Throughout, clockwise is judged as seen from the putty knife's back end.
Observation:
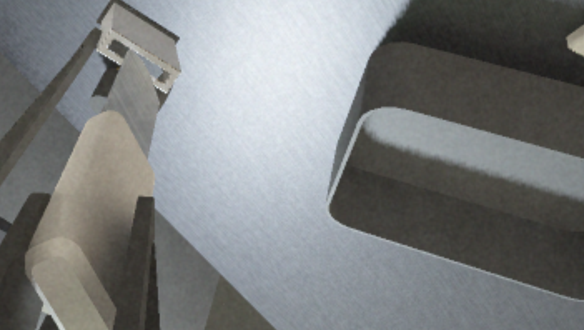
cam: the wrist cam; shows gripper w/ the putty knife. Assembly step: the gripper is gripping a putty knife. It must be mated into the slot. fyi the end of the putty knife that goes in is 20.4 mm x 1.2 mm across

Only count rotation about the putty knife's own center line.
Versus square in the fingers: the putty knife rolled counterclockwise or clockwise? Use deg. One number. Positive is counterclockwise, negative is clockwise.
28.2
